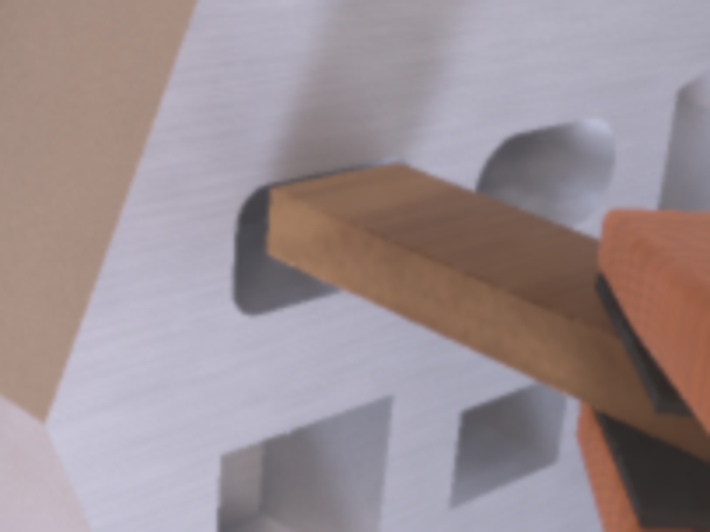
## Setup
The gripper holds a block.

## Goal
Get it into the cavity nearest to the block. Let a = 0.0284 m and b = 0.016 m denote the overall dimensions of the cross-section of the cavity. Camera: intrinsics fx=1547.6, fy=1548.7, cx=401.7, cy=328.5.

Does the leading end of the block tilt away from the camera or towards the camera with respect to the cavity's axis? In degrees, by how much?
0.0°
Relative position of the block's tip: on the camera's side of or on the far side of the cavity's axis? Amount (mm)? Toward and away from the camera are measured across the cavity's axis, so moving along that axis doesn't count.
1.7 mm to the camera's side
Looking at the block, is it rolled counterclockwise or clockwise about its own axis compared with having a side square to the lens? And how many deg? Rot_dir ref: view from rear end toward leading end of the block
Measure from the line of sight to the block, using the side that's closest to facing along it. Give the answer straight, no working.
25.9° counterclockwise
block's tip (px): (330, 204)
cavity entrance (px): (326, 235)
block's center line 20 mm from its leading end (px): (455, 257)
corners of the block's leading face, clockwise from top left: (269, 189), (391, 163), (386, 218), (265, 247)
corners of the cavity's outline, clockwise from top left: (237, 190), (416, 153), (404, 274), (230, 323)
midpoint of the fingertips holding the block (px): (656, 332)
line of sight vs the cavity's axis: 47.9°
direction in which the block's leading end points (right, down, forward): [-0.71, -0.34, 0.62]
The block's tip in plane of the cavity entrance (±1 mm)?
yes
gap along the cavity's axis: 0.2 mm
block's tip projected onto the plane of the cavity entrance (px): (329, 204)
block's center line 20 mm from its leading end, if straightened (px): (455, 257)
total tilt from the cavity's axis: 0.0°
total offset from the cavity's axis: 3.9 mm
